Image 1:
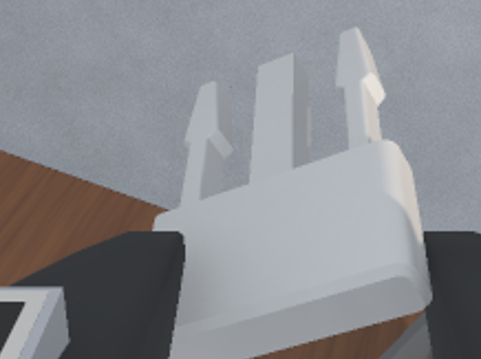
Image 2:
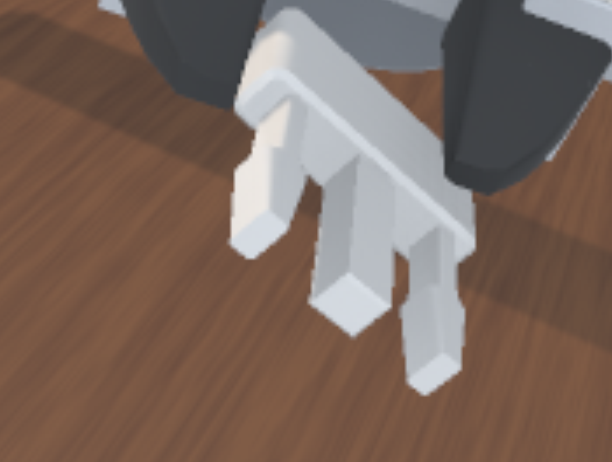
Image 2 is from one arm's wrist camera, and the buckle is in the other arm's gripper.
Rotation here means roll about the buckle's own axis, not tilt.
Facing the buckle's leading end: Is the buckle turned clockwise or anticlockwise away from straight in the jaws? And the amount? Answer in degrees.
26° clockwise
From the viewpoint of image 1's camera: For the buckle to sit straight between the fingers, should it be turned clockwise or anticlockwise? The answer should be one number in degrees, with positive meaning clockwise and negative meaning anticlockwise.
+26
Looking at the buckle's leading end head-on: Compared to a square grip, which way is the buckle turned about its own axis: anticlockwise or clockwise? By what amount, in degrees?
26° clockwise
